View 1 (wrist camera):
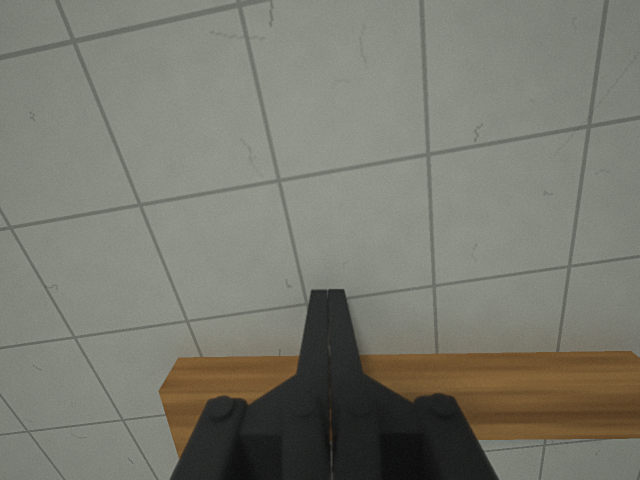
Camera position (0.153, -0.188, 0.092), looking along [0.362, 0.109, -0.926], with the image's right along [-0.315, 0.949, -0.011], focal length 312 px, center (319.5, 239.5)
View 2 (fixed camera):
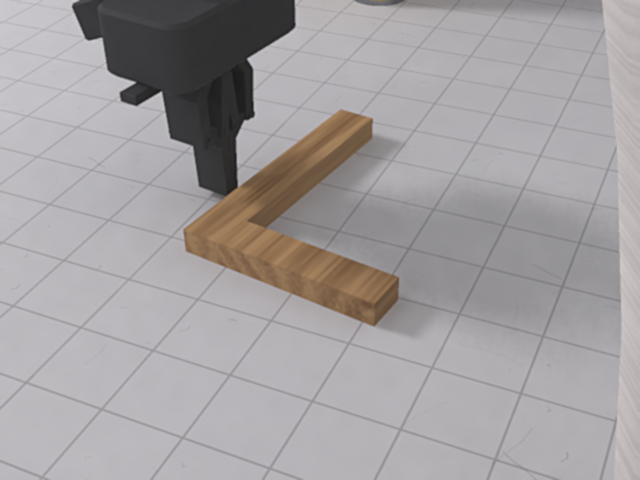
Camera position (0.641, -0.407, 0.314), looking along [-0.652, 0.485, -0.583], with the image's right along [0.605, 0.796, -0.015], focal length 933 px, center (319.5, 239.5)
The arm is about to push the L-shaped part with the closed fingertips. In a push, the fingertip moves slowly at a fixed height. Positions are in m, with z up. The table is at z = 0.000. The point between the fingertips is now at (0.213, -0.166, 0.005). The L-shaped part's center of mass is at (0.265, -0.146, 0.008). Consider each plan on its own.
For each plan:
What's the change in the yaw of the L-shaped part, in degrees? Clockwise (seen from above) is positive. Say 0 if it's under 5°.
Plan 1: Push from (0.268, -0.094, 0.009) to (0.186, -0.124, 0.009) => -34
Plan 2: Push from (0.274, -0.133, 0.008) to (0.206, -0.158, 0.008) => -8
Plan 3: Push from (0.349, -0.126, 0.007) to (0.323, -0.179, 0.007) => 16
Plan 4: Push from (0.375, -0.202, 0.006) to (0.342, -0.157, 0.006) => -10
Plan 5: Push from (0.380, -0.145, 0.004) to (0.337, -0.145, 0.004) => 0
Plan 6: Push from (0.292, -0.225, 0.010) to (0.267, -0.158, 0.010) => 0
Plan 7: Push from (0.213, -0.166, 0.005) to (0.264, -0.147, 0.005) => 0
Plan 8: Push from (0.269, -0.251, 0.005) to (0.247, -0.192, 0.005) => 7
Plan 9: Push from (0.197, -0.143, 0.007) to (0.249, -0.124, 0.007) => 15
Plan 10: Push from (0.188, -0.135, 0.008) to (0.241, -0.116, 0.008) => 15
